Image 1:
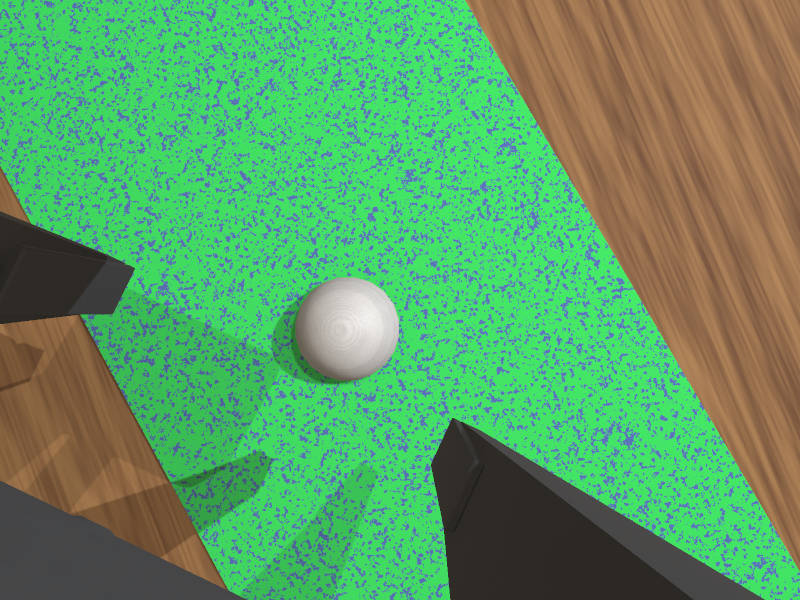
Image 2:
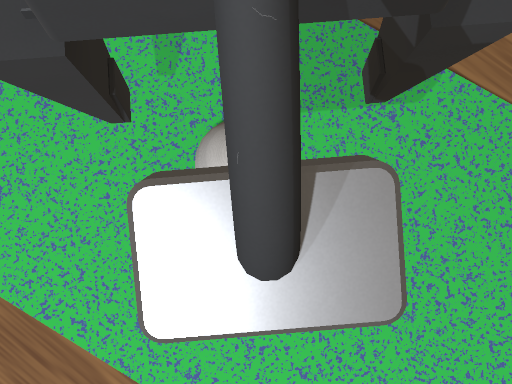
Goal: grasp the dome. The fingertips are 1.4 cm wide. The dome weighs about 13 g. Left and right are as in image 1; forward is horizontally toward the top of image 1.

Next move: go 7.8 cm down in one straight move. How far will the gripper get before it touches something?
About 6.7 cm
